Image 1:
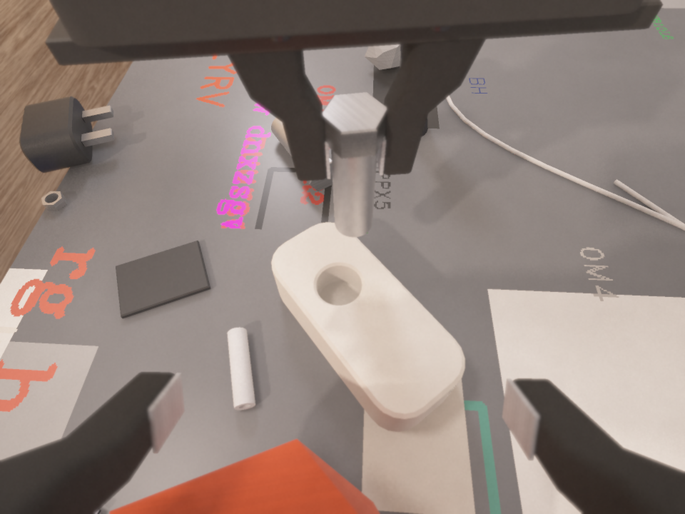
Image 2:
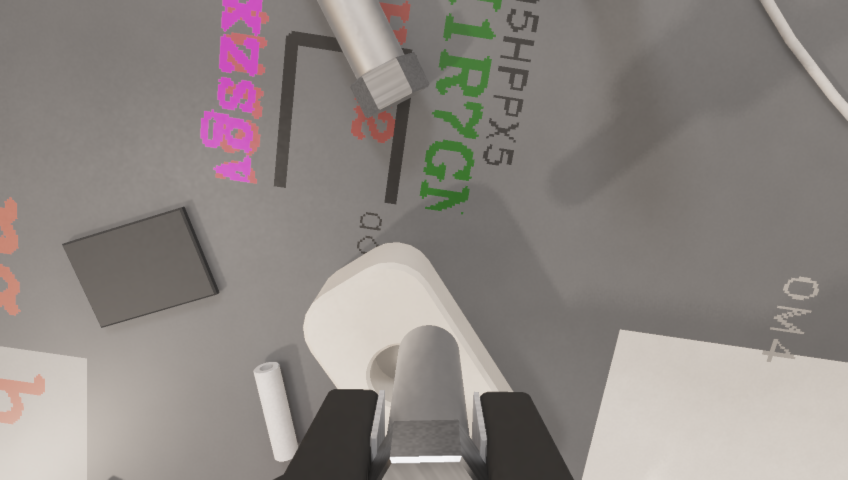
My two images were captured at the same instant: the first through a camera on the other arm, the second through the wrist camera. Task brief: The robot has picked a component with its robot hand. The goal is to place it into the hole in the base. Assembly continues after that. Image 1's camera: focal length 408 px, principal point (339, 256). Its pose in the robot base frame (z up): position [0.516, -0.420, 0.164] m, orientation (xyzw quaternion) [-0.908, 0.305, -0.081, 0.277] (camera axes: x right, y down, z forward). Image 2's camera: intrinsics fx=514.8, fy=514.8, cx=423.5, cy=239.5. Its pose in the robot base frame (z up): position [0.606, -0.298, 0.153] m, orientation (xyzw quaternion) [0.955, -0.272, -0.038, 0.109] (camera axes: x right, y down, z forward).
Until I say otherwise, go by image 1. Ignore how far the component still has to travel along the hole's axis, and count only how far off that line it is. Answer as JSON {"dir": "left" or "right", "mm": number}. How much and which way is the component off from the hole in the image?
{"dir": "right", "mm": 6.0}
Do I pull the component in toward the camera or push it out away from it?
Pull it in toward the camera, 16.5 mm.
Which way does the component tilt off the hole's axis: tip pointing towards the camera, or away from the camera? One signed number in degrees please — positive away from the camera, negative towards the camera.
0
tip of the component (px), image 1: (353, 222)
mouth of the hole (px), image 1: (339, 283)
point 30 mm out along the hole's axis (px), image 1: (336, 239)
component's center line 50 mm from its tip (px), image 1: (354, 111)
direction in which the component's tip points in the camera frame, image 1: [0.02, 0.55, 0.83]
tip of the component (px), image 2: (428, 353)
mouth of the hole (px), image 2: (402, 376)
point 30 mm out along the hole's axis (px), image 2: (395, 443)
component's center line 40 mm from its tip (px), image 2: (428, 464)
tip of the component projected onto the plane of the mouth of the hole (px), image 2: (429, 323)
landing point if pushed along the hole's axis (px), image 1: (353, 249)
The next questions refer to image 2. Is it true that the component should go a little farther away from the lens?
Yes
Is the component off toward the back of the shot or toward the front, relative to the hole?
Toward the front
